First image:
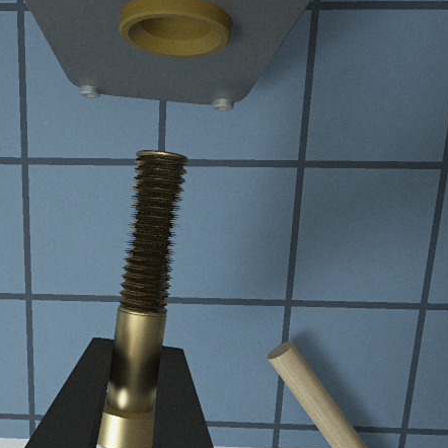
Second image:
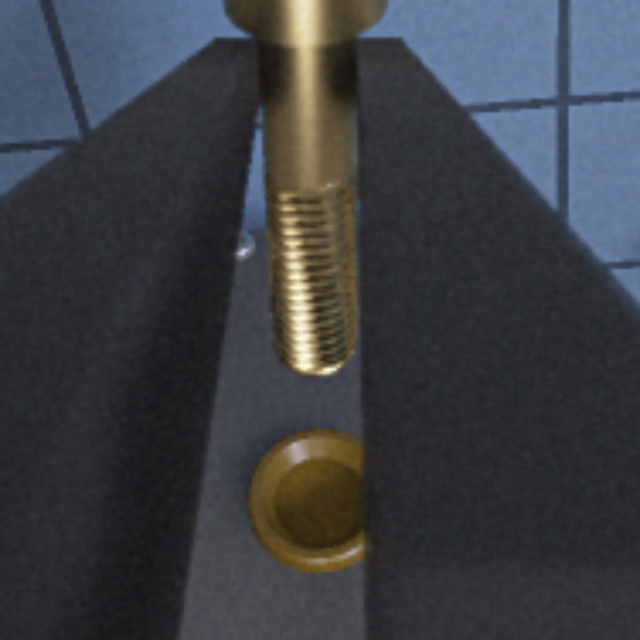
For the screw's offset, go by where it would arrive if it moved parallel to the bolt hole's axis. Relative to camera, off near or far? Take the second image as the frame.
Far
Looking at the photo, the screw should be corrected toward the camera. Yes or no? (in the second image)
Yes
